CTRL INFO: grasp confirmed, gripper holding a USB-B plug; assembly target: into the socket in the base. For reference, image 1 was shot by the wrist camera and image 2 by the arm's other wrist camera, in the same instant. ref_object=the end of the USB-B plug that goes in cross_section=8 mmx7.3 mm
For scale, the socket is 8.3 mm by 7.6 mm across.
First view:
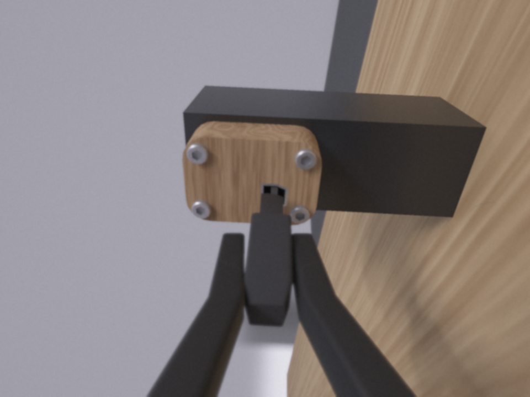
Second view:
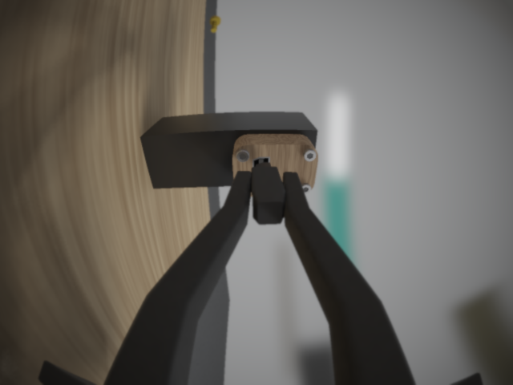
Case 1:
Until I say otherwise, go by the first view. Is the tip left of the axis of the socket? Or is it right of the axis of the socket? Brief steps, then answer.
Tip at (271, 202), socket at (273, 196)
Gap along the axis ≈ 4.6 mm
Pushed straight in, it lands at (272, 195)
Its miss has a component of 1.8 px left
Scale that way ≈ 2.91 px/mm
Offset = 1.8 / 2.91 = 0.6 mm
Answer: Left

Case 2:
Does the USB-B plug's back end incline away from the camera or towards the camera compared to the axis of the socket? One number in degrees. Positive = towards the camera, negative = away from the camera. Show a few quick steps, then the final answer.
If it were straight, the USB-B plug would be seen about 31° from end-on
It's seen about 40° from end-on
Its back end leans 40 - 31 = 9° away from the camera, so its tip points towards the camera
Answer: -9
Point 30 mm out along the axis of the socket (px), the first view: (271, 252)
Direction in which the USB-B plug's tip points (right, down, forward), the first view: [0.05, -0.63, 0.78]
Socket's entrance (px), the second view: (261, 165)
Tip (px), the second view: (262, 169)
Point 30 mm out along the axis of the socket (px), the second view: (264, 199)
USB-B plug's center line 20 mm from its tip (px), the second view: (265, 186)
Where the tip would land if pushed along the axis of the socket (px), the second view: (262, 165)

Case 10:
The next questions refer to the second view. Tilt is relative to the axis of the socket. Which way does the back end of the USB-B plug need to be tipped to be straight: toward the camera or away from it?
The back end needs to be tipped away from the camera.

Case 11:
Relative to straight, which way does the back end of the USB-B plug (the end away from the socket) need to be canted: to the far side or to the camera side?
Far side
